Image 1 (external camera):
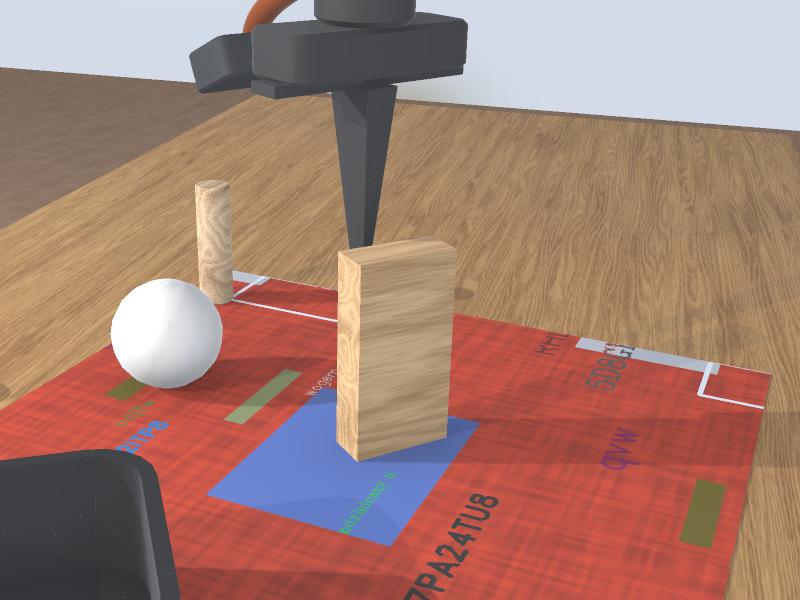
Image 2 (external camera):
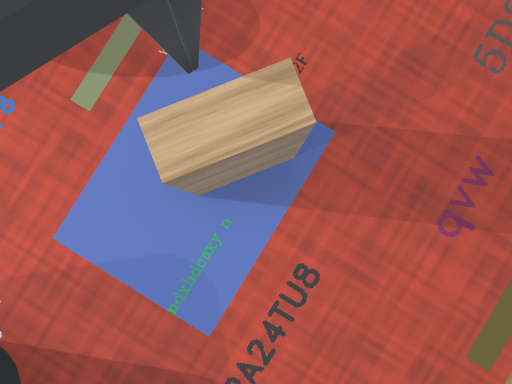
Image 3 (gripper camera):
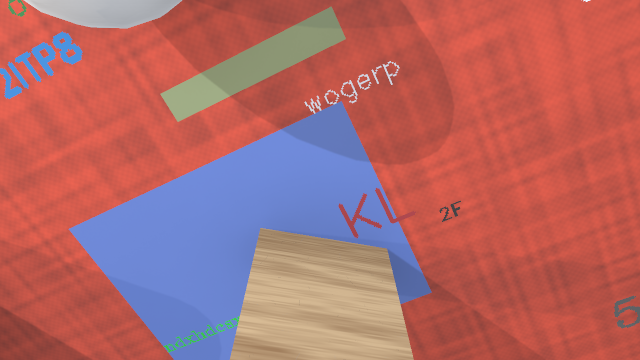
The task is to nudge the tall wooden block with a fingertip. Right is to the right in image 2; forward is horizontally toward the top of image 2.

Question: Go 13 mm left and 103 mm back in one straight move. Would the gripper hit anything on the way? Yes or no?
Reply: Yes
